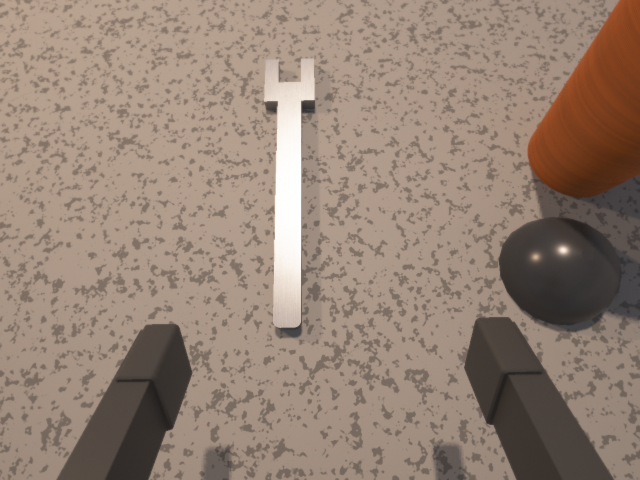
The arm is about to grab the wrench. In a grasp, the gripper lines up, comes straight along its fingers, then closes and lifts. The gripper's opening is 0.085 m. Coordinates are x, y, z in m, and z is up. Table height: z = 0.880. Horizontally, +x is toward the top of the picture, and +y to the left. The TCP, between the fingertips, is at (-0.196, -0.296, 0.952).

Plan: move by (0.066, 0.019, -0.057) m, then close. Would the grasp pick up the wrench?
No

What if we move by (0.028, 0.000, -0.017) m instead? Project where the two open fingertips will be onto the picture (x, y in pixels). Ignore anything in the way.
(211, 273) and (442, 267)

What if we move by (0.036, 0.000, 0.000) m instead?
(199, 238) and (454, 232)

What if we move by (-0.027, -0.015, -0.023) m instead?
(245, 436) and (499, 432)
